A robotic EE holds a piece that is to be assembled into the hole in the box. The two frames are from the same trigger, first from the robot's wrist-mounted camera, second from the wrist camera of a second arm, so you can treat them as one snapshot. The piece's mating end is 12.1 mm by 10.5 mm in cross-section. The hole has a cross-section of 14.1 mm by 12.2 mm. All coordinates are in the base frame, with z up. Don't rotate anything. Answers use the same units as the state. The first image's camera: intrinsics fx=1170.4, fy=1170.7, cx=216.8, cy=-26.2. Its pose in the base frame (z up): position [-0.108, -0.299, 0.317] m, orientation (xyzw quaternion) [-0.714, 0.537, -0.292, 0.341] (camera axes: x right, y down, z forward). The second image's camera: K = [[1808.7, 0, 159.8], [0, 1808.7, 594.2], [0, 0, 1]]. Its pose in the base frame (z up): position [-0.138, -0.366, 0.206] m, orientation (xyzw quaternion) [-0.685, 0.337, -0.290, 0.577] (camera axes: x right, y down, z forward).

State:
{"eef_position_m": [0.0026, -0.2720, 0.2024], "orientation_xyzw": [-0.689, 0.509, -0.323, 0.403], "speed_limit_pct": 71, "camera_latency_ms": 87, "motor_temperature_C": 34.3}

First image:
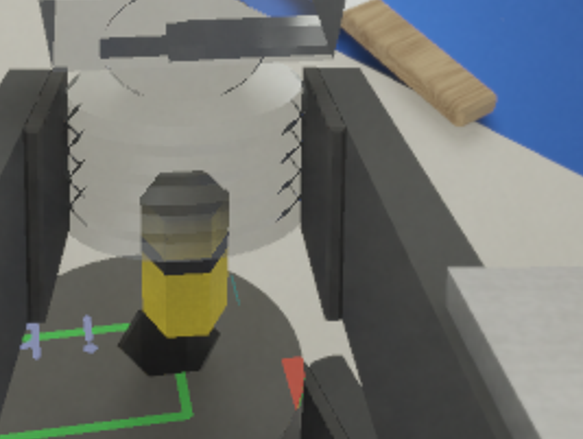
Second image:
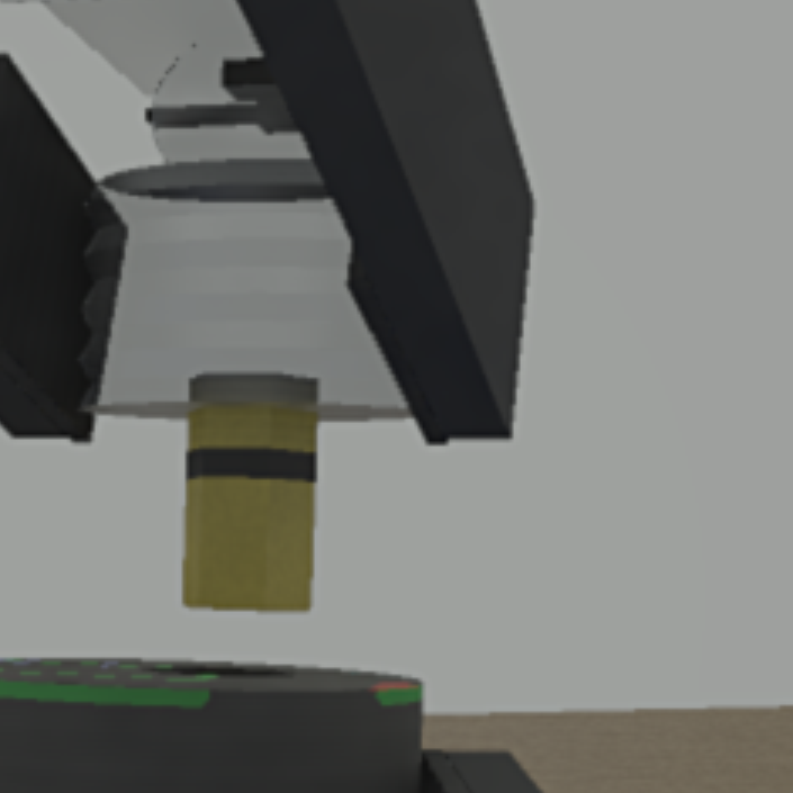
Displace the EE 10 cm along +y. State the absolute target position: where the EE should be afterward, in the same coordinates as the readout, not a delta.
[0.0026, -0.1720, 0.2024]
